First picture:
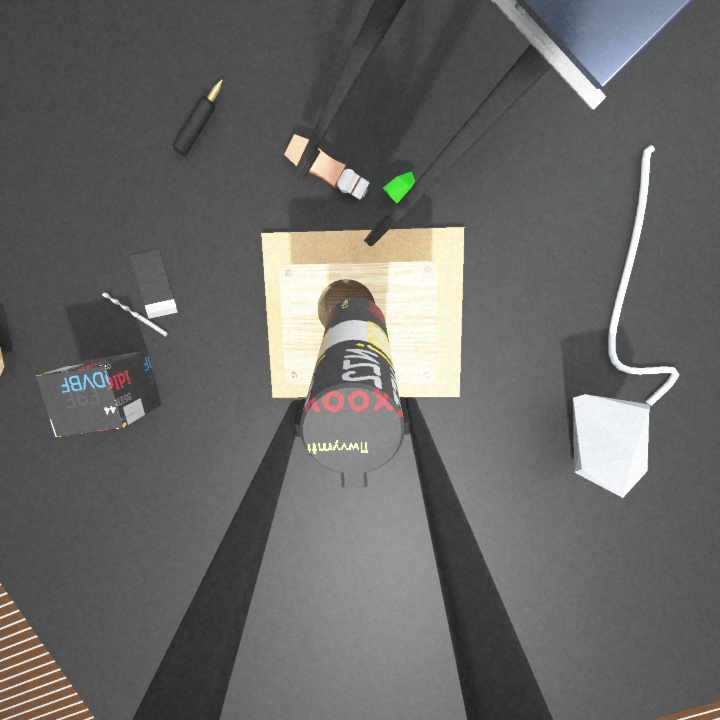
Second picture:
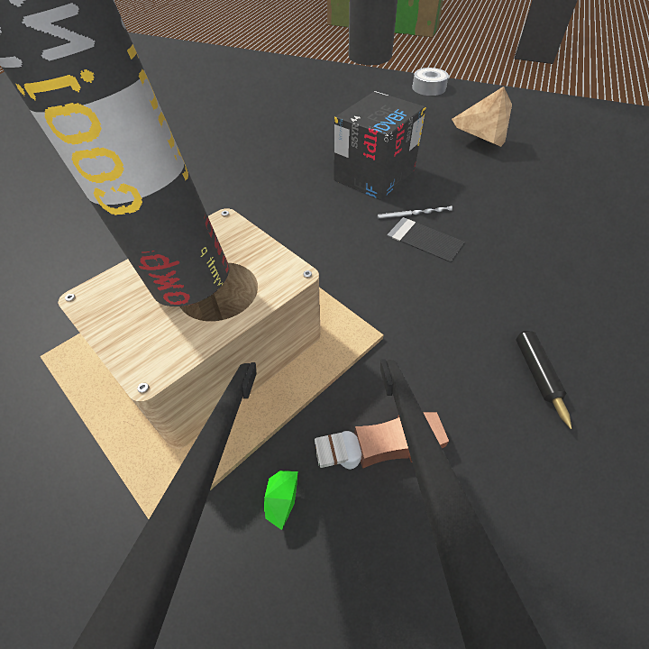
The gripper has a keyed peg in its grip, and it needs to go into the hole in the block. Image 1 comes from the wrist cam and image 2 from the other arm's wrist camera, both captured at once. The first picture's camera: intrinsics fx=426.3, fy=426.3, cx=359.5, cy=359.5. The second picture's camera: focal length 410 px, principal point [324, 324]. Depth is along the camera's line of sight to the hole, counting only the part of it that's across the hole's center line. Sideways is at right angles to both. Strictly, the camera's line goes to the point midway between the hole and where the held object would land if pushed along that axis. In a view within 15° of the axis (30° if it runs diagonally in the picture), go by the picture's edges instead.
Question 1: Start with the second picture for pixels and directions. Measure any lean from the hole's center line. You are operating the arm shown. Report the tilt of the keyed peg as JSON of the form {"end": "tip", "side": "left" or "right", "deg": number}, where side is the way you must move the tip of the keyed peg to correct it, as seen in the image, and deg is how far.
{"end": "tip", "side": "left", "deg": 6}
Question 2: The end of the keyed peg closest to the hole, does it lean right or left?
It leans right.
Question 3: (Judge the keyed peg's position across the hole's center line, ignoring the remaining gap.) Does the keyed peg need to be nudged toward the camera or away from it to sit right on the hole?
Toward it
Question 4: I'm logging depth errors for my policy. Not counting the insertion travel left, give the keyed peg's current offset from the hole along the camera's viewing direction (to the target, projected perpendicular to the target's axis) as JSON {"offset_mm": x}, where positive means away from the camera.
{"offset_mm": 6.9}
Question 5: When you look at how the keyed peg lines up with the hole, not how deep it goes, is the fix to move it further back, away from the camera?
No
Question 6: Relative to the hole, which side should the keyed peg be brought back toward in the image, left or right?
Right
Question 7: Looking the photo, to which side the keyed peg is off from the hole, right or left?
Left
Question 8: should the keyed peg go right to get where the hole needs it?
yes
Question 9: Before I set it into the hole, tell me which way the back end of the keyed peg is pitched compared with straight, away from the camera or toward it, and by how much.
Away from the camera by 8°
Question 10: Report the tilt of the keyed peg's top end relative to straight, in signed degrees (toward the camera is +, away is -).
-8°
